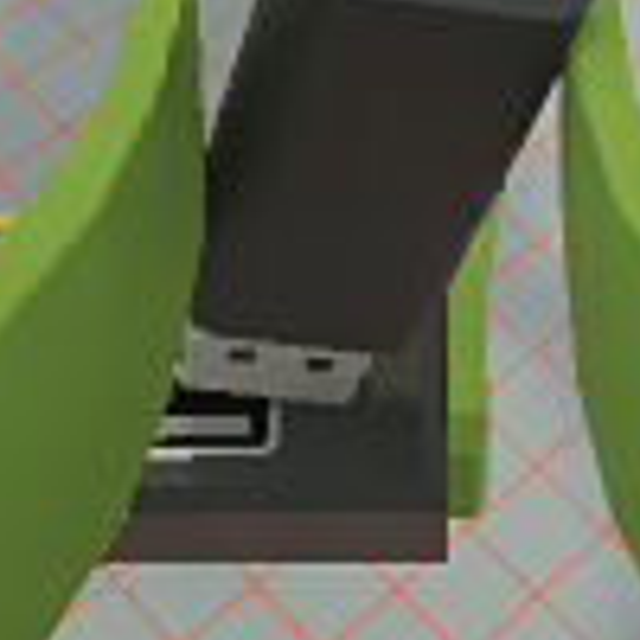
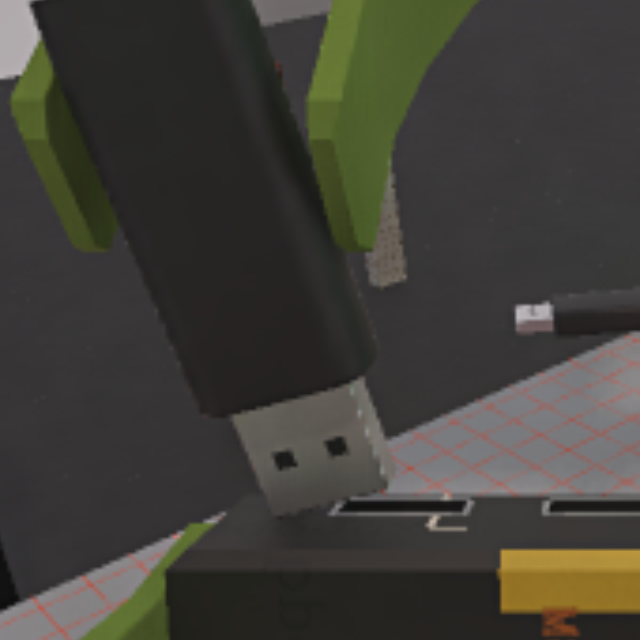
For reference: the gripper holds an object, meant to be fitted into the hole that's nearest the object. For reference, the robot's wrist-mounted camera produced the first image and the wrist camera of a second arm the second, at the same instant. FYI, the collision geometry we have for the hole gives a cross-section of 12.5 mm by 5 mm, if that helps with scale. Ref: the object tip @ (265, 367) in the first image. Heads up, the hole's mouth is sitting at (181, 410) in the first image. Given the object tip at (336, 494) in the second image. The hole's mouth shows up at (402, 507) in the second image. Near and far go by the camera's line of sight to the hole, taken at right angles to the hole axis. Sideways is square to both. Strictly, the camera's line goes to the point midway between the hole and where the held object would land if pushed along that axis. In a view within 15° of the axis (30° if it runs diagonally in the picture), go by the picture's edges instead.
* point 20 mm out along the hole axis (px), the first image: (145, 324)
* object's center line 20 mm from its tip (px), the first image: (326, 223)
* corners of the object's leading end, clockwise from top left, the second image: (284, 499), (398, 470), (390, 490), (272, 519)
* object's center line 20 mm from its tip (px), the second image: (262, 307)
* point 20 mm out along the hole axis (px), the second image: (396, 309)
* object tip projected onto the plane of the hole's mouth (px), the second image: (337, 514)
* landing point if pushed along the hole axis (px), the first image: (267, 375)
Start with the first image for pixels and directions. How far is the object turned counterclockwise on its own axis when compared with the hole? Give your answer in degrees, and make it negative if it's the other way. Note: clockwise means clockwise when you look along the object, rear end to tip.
-1
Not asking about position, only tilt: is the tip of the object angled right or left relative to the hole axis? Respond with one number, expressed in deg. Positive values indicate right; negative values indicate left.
-18
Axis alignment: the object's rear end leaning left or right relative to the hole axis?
right
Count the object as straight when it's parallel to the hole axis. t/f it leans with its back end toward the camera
false
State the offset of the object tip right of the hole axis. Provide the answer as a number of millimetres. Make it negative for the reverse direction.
6.5
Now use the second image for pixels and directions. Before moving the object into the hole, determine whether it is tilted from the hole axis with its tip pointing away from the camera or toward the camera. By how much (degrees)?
away, 7°
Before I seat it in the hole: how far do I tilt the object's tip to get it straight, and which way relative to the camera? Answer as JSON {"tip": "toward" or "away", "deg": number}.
{"tip": "toward", "deg": 7}
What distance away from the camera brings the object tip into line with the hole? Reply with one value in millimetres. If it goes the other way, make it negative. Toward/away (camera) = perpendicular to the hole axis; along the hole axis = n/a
1.1
